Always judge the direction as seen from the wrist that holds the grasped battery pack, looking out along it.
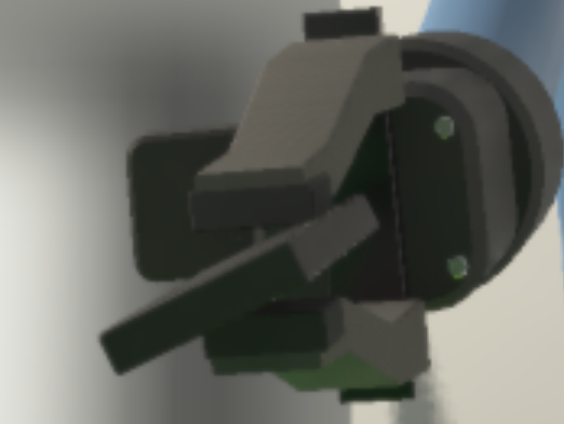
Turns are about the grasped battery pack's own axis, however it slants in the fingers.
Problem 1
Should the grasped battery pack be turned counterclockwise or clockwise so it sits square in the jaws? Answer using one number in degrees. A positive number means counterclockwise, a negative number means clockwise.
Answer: +22
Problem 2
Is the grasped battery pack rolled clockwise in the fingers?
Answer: Yes
